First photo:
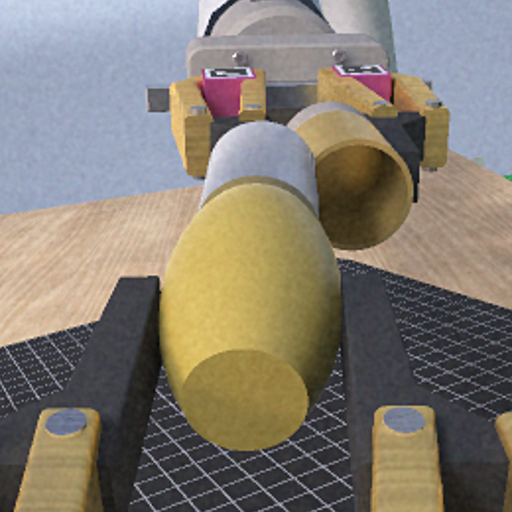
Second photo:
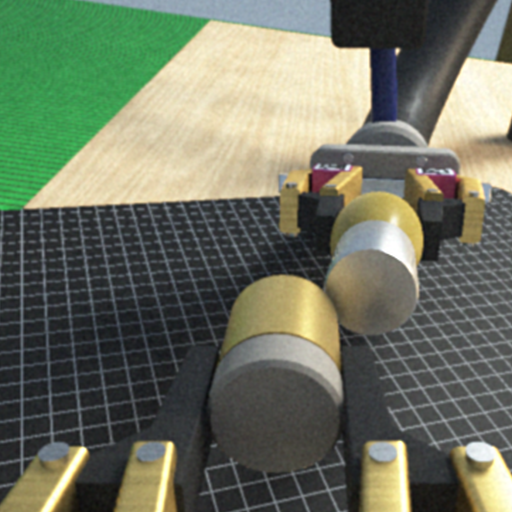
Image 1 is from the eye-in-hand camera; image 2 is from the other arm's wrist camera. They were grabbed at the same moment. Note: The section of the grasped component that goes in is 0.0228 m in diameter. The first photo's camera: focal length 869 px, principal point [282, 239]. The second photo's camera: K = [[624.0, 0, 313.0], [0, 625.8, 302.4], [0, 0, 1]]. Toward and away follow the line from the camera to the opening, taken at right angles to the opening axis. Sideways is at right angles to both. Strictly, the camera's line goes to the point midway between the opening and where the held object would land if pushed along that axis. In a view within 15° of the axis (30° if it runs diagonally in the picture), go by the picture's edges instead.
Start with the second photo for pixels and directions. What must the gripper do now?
Swing the grasped component's tail end 7 degrees left and 7 degrees to the near side, pivoting on its leading end. Move the grasped component 21.1 mm left and 6.4 mm to the far side. Then slide it straight in.
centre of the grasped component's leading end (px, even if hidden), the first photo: [262, 170]
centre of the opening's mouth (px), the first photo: [355, 196]
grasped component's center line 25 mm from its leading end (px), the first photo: [258, 223]
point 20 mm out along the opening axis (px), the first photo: [375, 228]
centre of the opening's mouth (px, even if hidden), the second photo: [283, 324]
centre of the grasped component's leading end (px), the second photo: [370, 293]
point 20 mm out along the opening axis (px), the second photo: [287, 289]
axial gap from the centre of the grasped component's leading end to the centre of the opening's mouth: 2.1 mm
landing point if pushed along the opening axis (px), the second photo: [371, 297]
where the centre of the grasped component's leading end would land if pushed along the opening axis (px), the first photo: [261, 167]
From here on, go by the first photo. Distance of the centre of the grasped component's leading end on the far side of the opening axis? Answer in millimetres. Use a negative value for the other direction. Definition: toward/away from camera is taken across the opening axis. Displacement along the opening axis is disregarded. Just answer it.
-15.3
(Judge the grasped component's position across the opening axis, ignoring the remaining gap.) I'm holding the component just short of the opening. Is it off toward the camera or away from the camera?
It's off toward the camera.
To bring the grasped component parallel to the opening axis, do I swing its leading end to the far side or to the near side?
far side
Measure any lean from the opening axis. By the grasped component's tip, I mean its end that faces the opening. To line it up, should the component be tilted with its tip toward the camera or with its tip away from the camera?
Tilt it 3° with its tip away from the camera.
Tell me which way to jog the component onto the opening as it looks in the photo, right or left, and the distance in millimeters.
Right, 15.8 millimeters
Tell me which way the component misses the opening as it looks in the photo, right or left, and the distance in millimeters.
Left, 15.8 millimeters
